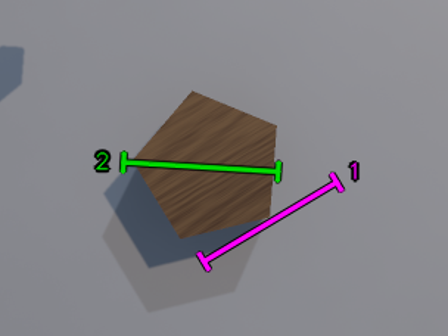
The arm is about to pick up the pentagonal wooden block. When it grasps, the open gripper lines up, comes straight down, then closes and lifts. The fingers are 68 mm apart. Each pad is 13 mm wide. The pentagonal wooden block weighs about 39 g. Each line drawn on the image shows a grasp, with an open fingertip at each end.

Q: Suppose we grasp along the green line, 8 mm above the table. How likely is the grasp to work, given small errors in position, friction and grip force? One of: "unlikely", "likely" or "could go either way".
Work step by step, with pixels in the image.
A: Open fingertips: (123, 162) and (278, 171)
Way in: clear.
The fingers overlap it by 17 mm from their tips.
Width at the pads: 58 mm
Once gripped, the pads press on it head-on.
Weight: about 39 g
Center of mass: (211, 166), 4 mm horizontally from the middle of where it's gripped
The pads can hold that.
Answer: likely
